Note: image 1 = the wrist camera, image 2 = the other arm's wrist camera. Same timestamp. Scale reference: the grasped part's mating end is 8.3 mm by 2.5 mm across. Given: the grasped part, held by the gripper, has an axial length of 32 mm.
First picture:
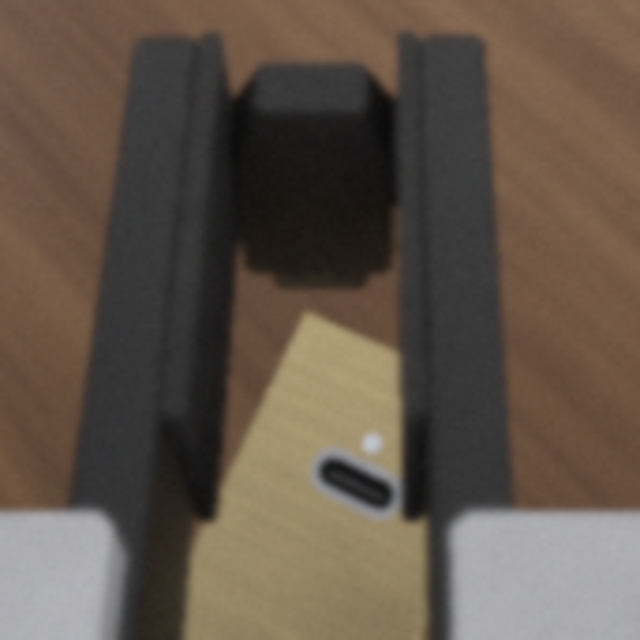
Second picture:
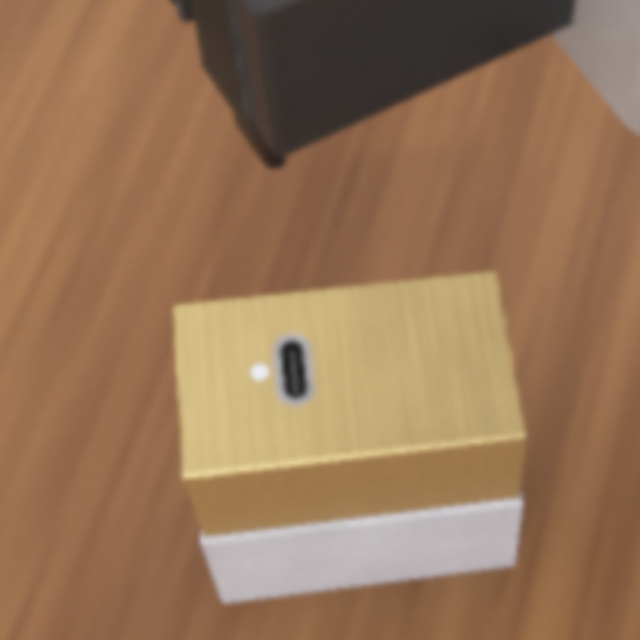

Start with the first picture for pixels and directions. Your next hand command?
Turn the grasped part 23.7° clockwise, as seen from its top. Shift the grasped part 2 mm right. Then guide it straight in.
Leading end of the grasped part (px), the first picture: [321, 276]
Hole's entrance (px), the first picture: [356, 483]
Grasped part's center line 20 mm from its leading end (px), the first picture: [315, 166]
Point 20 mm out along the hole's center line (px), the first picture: [351, 415]
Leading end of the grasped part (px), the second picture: [260, 141]
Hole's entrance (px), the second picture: [293, 369]
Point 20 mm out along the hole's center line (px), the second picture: [280, 290]
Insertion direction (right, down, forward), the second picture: [-0.05, 0.47, 0.88]
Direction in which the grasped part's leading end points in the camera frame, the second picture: [-0.07, 0.50, 0.86]
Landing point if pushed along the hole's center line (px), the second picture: [299, 380]
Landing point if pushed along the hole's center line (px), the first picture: [339, 482]

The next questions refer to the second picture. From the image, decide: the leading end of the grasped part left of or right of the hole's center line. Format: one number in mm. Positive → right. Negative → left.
1
